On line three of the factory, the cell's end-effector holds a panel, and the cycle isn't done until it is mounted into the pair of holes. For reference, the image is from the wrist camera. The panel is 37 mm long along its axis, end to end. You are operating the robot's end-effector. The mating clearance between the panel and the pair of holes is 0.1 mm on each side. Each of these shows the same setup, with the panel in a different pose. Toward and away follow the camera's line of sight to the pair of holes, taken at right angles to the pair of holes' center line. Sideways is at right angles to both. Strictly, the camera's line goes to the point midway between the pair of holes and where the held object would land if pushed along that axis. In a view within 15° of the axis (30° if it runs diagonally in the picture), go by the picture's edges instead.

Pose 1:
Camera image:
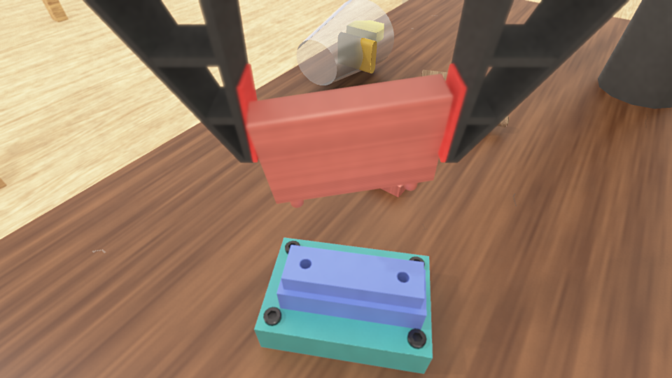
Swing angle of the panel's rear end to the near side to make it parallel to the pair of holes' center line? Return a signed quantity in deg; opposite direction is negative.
-9

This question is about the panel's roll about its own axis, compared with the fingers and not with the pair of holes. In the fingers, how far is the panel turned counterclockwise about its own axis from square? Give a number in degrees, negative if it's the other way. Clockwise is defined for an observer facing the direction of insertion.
7

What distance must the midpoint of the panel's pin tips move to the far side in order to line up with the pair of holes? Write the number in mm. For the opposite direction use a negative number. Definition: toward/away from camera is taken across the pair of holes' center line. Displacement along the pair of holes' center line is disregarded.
-7.2
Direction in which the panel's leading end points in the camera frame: [0.08, 0.59, 0.81]
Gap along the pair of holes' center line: 30.7 mm

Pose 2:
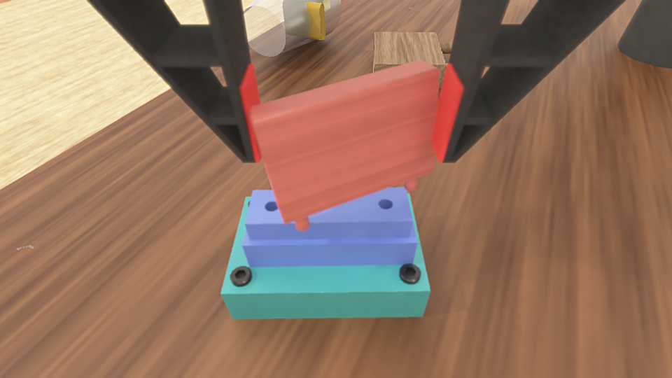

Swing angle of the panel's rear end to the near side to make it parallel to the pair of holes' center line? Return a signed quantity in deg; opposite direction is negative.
5

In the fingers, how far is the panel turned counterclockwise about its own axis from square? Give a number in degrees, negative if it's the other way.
21

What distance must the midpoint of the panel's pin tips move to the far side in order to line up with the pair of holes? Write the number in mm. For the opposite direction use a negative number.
3.0
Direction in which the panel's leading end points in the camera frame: [0.13, 0.77, 0.62]
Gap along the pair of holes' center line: 2.0 mm

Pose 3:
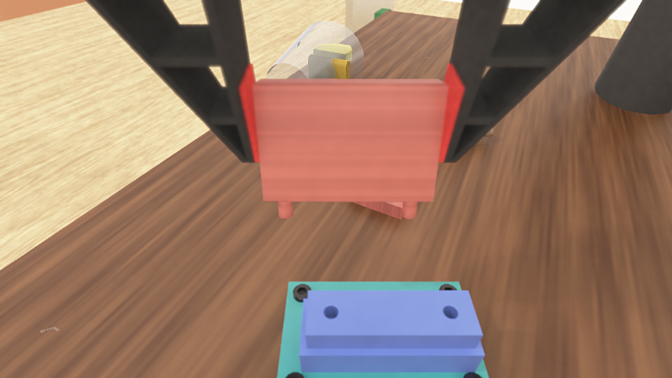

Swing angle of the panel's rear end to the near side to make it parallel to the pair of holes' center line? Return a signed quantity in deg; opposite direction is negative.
15

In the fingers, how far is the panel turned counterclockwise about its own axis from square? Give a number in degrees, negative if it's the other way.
0

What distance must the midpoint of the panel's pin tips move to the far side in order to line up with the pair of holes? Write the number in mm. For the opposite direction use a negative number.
-13.9
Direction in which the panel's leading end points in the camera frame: [0.00, 0.91, 0.42]
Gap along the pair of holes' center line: 22.7 mm

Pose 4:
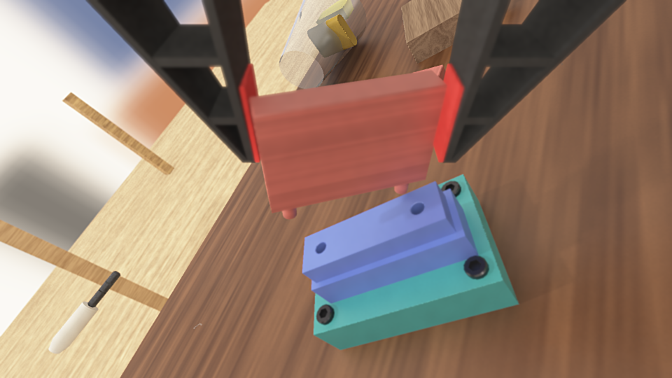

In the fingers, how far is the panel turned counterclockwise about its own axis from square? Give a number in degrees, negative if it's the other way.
17

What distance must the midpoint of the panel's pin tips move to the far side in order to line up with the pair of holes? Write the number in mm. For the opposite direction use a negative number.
-2.9
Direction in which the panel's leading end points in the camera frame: [0.00, 0.71, 0.71]
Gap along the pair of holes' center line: 10.3 mm

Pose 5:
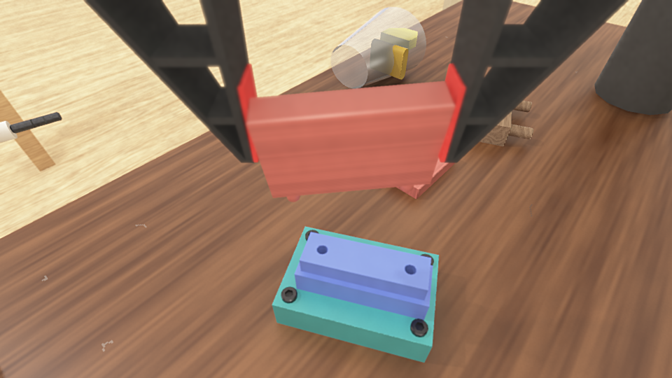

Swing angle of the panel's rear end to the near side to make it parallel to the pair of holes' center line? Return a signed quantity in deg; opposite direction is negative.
-12

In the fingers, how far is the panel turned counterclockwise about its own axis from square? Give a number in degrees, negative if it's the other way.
5

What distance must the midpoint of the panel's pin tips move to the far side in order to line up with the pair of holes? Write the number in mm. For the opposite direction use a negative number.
2.0
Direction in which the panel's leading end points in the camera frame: [0.04, 0.55, 0.83]
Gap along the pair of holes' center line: 38.0 mm

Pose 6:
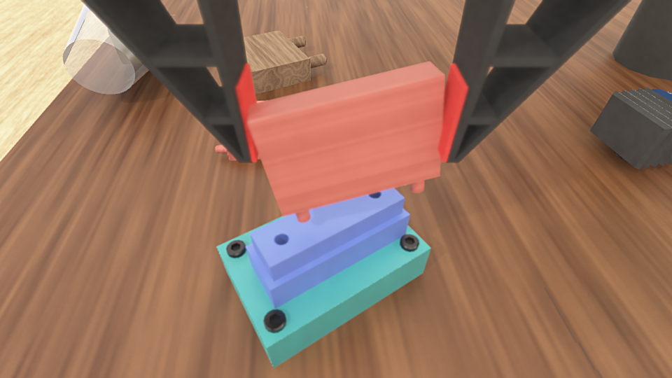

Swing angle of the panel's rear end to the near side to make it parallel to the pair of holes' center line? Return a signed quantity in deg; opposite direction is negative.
2

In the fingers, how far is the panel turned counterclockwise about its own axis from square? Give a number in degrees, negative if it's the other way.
12

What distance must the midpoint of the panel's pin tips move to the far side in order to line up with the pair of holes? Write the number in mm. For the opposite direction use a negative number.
1.9
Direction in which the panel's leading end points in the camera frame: [0.16, 0.73, 0.66]
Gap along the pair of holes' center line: 7.4 mm

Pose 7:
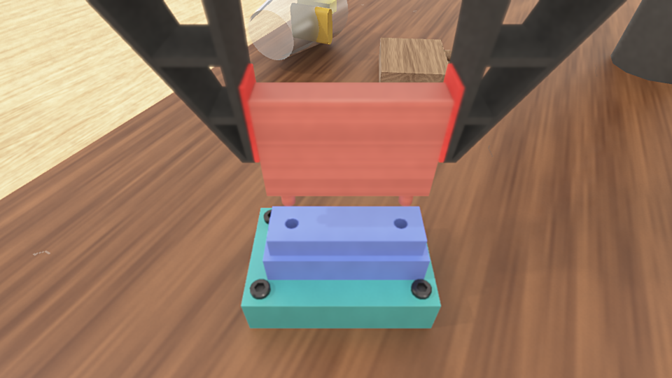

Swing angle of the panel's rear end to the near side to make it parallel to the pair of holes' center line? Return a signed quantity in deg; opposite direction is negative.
0

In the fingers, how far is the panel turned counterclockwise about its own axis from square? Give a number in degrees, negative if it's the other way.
0

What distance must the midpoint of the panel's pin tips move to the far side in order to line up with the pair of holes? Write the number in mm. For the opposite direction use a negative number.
0.0
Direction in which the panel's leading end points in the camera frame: [0.00, 0.71, 0.71]
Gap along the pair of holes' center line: 9.6 mm

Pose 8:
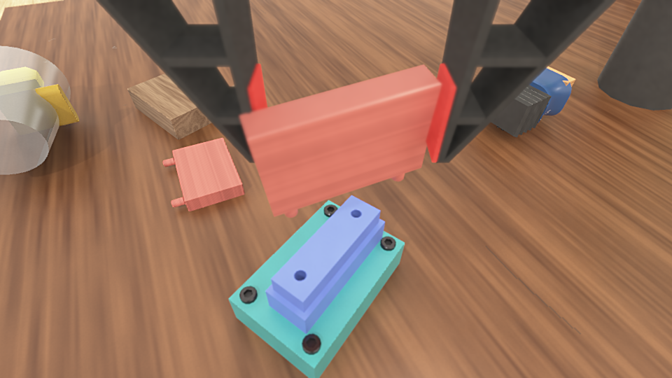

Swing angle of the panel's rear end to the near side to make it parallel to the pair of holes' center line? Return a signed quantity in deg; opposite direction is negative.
-8

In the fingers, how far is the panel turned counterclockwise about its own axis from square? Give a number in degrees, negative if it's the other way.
21

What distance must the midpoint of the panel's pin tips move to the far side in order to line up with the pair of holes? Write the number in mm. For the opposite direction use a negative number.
3.4
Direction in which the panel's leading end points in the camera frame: [0.04, 0.58, 0.81]
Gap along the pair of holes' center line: 29.6 mm
